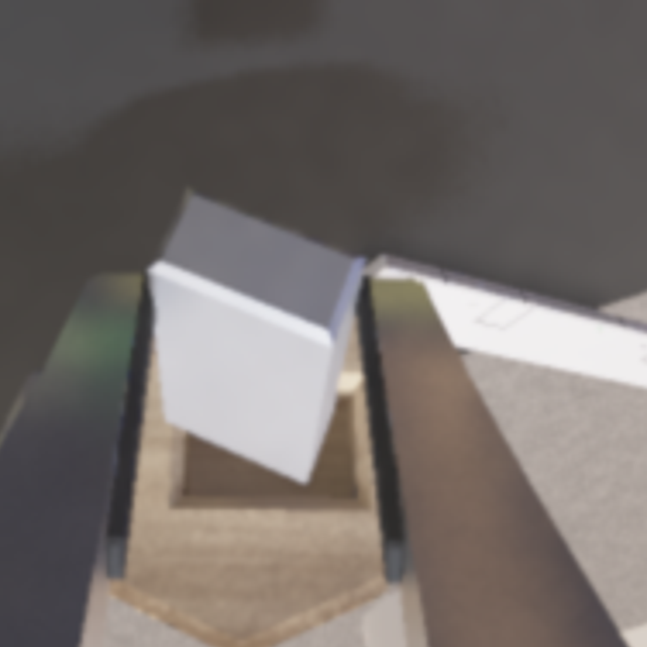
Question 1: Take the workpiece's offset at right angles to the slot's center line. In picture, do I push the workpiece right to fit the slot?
Yes

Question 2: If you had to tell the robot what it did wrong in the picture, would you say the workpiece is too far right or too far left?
I'd say it's too far left.

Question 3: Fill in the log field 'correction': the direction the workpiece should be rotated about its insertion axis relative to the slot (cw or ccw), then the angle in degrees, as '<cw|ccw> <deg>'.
ccw 22

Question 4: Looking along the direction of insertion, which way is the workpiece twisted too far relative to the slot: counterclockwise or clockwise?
clockwise

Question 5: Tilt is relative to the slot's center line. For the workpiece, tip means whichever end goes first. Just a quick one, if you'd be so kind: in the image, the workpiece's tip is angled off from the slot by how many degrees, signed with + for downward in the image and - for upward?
+7°

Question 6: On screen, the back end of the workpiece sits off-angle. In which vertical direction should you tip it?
Down

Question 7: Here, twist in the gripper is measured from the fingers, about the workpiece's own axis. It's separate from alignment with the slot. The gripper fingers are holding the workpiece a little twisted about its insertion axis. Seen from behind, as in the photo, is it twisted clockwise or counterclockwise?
Clockwise

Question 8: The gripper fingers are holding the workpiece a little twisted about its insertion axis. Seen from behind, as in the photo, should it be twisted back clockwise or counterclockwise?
Counterclockwise
